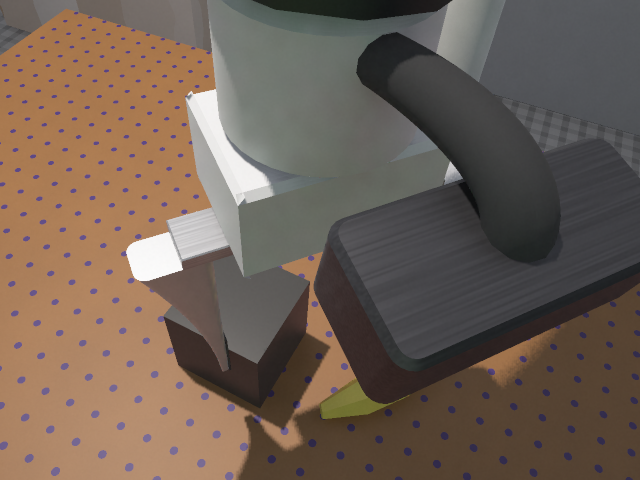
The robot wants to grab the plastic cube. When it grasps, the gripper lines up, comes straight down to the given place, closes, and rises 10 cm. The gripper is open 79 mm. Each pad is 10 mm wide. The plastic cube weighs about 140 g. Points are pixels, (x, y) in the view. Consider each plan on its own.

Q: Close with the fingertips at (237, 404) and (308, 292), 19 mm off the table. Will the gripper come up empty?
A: No

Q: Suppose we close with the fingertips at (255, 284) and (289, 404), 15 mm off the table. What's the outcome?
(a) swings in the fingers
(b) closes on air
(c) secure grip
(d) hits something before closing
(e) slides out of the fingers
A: e

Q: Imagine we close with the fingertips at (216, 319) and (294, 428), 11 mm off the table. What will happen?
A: A finger hits the plastic cube on the way in.

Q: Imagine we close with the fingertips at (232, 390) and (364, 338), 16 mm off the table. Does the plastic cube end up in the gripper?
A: No

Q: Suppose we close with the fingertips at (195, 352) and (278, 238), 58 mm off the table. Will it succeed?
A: No.

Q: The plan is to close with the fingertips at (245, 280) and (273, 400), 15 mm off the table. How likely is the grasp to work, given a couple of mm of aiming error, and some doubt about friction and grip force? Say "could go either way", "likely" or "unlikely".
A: could go either way

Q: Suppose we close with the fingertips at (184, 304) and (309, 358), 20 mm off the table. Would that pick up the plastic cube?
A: Yes.

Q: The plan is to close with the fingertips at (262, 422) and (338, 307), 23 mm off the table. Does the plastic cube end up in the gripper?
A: No.
